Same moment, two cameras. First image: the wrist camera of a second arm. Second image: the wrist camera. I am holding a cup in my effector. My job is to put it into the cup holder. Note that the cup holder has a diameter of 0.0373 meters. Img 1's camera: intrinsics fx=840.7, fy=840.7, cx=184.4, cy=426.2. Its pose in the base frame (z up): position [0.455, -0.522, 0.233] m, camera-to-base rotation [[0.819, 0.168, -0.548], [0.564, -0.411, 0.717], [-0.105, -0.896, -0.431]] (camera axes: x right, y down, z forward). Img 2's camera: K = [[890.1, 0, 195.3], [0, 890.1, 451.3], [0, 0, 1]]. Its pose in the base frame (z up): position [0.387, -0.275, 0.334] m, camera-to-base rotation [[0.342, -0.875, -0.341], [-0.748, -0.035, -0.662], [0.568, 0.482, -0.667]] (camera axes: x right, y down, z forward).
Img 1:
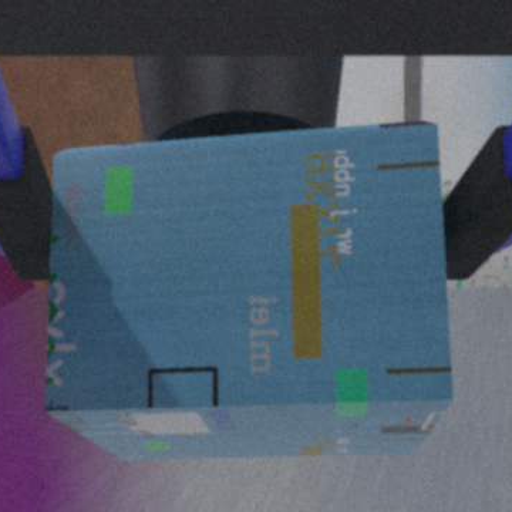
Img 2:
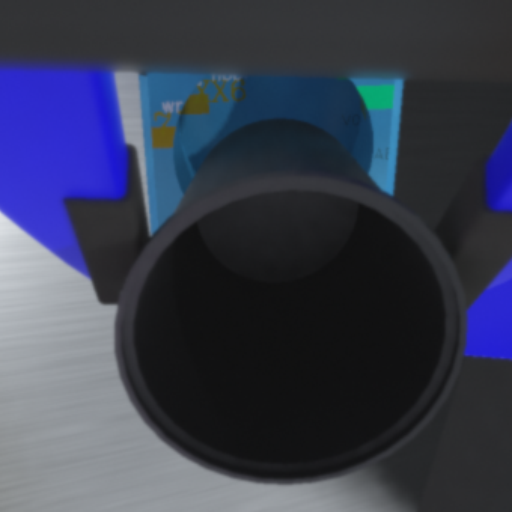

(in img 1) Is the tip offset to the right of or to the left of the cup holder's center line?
left
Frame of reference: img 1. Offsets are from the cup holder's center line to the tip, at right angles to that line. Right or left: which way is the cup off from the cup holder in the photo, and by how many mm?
Left, 8 mm
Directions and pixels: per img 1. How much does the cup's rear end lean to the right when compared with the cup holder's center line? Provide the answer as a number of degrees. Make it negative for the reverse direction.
0
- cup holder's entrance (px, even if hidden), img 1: (283, 198)
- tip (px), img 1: (238, 162)
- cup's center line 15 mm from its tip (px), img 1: (237, 83)
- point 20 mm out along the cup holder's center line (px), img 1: (281, 91)
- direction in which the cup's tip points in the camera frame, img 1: [0.00, 0.98, -0.19]
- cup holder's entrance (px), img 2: (272, 153)
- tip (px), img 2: (276, 206)
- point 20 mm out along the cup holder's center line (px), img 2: (276, 192)
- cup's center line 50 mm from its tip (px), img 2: (287, 340)
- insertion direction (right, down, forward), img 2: [0.04, -0.60, 0.80]
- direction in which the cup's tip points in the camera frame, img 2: [0.04, -0.60, 0.80]
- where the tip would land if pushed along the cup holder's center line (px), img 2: (275, 192)
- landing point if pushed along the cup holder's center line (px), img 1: (239, 199)
